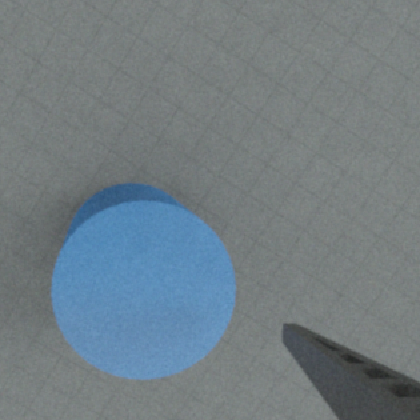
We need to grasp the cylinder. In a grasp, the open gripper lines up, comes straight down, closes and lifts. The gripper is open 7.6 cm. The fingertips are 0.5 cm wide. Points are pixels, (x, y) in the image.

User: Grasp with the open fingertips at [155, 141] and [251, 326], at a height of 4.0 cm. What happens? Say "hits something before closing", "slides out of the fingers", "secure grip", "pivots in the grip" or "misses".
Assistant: slides out of the fingers
